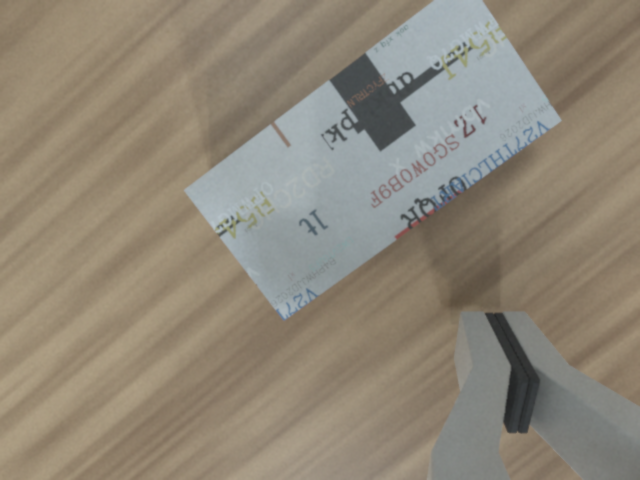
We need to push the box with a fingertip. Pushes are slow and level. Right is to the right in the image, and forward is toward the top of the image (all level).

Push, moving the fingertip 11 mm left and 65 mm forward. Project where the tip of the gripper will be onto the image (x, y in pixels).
[450, 32]

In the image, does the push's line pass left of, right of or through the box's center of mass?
Right of it

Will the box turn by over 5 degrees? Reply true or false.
true
